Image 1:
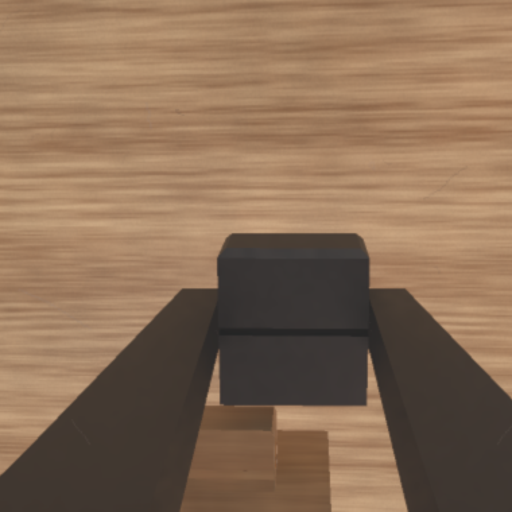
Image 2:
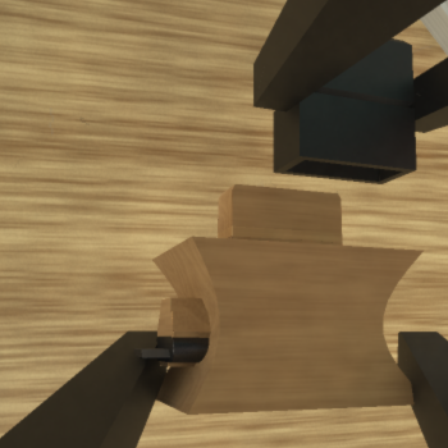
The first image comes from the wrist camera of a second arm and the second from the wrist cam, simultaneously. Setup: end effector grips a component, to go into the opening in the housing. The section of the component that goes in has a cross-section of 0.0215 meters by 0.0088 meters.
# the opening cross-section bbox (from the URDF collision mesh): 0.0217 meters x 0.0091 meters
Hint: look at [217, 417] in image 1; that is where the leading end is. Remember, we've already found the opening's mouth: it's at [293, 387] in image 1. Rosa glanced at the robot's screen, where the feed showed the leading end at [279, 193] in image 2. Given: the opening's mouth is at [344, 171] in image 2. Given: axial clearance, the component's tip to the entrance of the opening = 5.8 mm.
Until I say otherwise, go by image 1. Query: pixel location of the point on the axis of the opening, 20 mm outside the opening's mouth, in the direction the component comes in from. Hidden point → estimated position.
[293, 487]
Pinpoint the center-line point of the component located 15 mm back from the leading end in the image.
[218, 491]
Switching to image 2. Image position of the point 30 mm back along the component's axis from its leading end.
[279, 355]
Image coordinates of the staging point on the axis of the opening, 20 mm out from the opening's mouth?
[346, 271]
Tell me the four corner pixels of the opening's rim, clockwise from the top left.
[285, 171], [304, 159], [403, 171], [379, 181]
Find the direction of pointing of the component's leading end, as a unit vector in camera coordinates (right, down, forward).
[0.00, -0.99, 0.16]
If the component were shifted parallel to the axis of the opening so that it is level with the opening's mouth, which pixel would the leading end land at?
[279, 163]
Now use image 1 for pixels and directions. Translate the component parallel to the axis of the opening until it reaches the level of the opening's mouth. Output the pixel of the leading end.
[216, 387]
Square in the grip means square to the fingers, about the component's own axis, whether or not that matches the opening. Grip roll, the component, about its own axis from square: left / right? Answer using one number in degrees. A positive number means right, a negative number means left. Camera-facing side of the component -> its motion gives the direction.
23
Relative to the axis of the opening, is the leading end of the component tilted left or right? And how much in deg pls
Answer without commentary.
0°
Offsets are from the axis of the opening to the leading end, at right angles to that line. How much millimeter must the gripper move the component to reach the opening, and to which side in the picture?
14.0 mm to the right
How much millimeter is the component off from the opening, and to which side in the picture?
14.0 mm to the left
